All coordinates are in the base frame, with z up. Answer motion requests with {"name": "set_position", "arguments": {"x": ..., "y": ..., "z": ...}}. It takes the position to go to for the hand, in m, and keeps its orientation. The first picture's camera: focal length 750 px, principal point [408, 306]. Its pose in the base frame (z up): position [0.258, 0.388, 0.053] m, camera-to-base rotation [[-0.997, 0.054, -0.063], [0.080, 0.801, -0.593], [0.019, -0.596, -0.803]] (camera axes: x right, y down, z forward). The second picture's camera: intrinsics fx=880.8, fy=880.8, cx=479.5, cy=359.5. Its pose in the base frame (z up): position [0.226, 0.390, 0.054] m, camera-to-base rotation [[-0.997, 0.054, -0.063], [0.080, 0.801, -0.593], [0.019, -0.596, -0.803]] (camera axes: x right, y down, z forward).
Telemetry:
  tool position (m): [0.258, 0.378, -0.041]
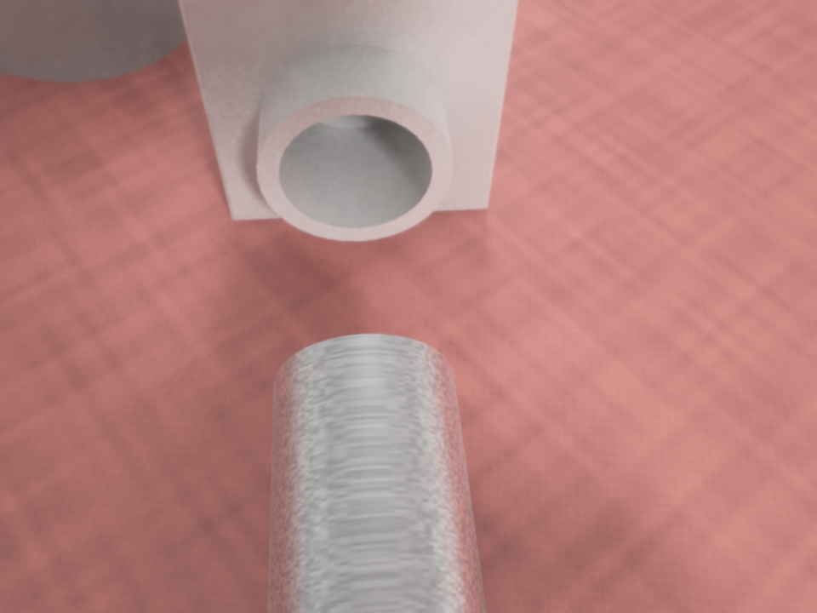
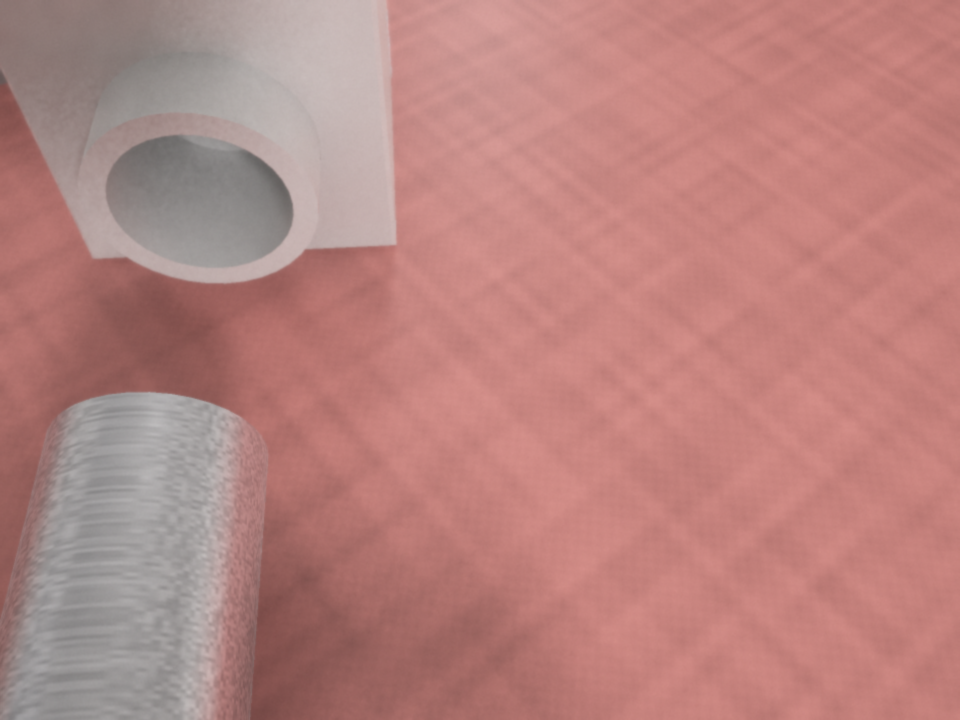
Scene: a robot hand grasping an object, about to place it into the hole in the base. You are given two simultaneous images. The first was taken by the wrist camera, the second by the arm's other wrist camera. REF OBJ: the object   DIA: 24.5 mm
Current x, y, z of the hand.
[0.258, 0.378, -0.041]
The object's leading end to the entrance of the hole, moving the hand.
{"name": "set_position", "arguments": {"x": 0.258, "y": 0.337, "z": -0.041}}
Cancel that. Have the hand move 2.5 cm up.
{"name": "set_position", "arguments": {"x": 0.258, "y": 0.378, "z": -0.016}}
